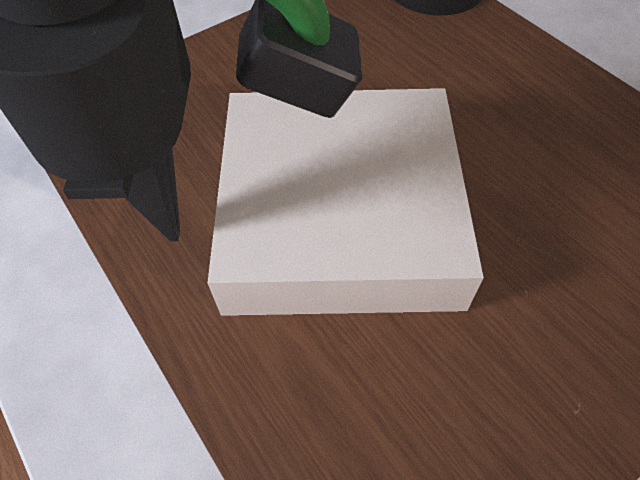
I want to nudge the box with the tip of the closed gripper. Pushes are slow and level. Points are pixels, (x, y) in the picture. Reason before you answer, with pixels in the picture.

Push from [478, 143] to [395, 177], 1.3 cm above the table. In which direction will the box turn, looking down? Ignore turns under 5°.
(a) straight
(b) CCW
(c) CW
Center of mass: [340, 194]
Looking along the push, its line passes 0.1 cm right of the center of mass.
That leaves almost no lever to turn it.
Answer: a
